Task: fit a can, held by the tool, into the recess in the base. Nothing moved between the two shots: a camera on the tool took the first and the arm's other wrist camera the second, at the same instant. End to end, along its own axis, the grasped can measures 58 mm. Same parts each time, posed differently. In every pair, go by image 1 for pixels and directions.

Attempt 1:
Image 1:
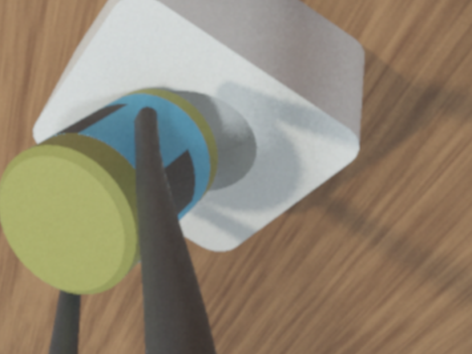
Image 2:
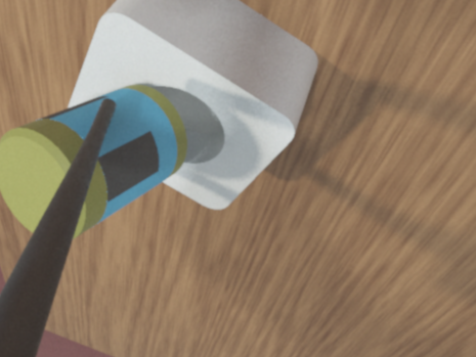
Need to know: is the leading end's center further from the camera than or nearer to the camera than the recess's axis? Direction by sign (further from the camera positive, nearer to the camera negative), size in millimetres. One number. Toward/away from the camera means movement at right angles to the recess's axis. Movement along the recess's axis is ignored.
-1.5
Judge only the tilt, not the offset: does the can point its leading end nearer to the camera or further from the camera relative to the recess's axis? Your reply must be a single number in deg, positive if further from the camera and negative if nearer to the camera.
17

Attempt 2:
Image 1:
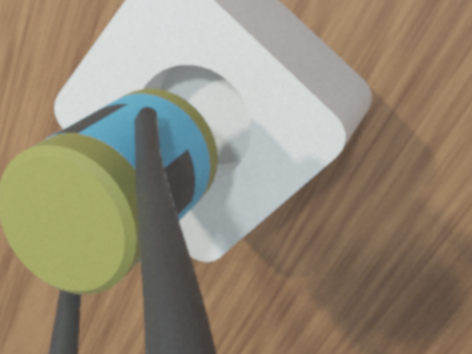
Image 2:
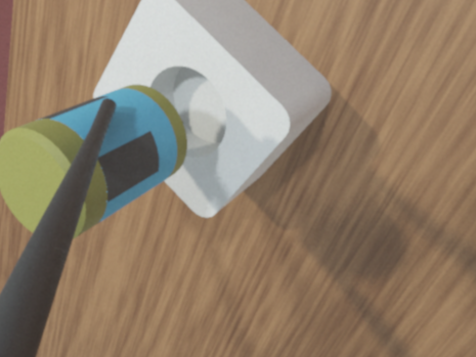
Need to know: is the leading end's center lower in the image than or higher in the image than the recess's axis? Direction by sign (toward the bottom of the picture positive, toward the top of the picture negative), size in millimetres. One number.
0.0
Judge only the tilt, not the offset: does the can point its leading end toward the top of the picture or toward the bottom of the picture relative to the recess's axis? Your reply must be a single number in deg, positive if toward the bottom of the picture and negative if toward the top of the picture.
0

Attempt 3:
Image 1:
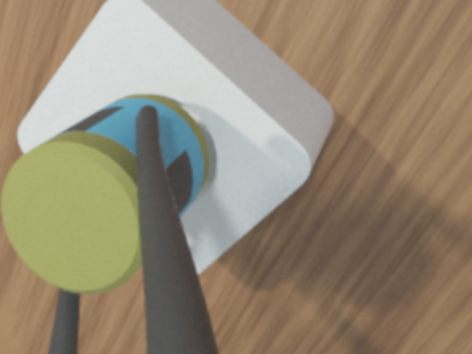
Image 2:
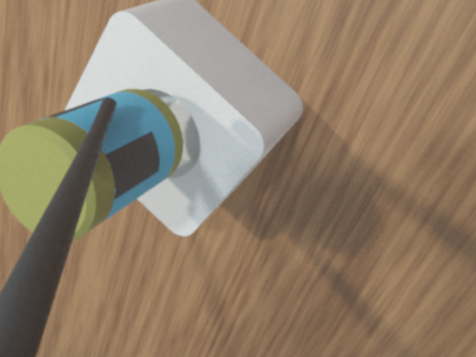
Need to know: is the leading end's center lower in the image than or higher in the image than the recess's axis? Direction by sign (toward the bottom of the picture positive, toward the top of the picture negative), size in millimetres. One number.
-6.2
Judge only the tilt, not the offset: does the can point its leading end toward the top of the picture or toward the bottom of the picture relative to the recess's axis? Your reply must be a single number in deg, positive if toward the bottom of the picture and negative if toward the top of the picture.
5

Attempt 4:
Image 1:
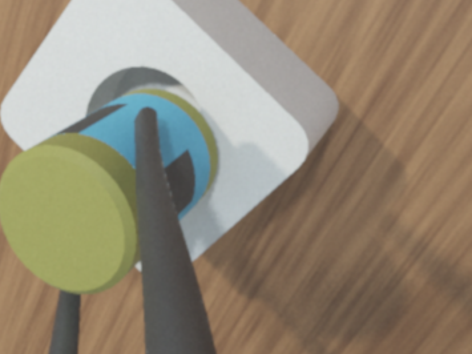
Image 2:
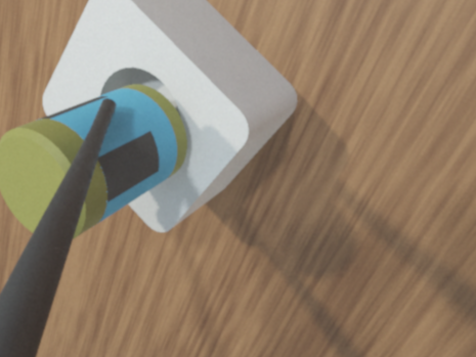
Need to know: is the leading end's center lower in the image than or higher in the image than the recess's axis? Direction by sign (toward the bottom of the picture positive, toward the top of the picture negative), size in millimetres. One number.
4.1
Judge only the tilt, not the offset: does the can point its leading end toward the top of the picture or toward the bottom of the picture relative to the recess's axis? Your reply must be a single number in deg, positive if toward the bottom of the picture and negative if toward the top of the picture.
-2
